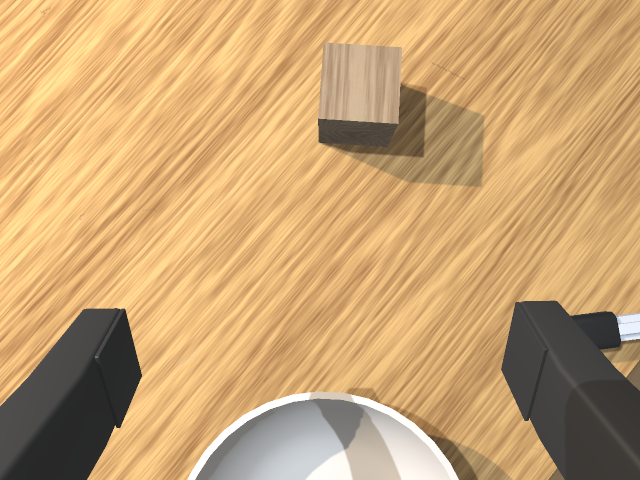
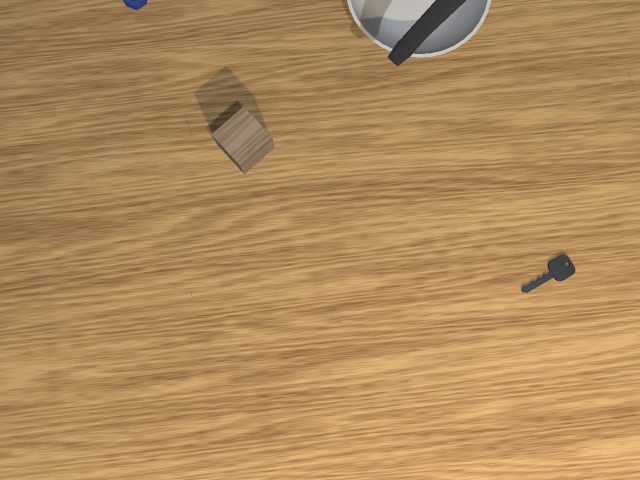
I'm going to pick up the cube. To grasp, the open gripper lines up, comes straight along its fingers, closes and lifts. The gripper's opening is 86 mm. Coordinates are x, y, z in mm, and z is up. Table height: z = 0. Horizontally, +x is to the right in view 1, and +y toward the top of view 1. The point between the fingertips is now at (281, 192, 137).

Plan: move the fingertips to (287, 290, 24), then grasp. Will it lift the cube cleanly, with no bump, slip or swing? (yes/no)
yes

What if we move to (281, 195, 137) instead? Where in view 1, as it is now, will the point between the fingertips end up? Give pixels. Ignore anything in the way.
(321, 323)

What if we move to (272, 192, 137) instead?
(280, 340)

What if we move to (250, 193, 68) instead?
(236, 319)

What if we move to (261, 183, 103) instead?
(252, 357)

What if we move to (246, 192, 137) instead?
(170, 340)

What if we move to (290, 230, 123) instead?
(355, 189)
